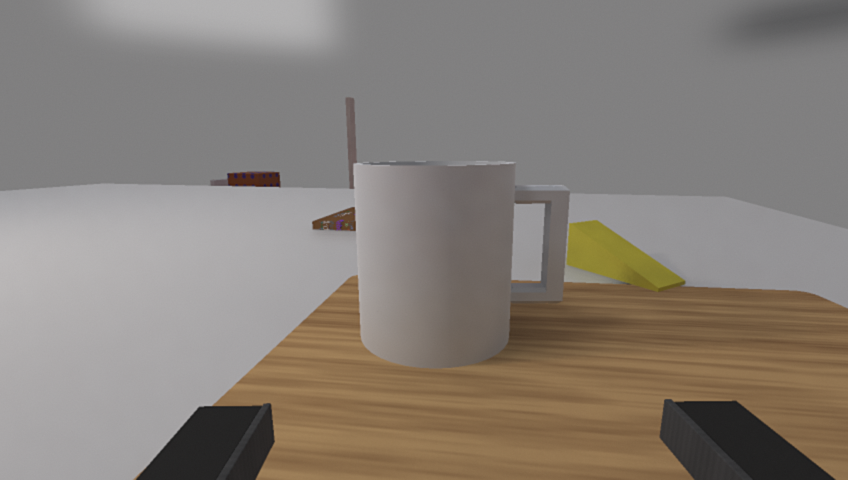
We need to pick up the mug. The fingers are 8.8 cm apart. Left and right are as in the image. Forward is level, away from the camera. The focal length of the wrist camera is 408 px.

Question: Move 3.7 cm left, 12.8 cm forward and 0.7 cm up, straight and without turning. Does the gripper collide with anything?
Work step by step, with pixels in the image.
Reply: Path of the gripper's tip: (467, 419) to (372, 252)
Height above the table: 4.0 cm to 4.7 cm
After 10.3 cm, a finger hits the mug at (480, 261).
Answer: Yes.
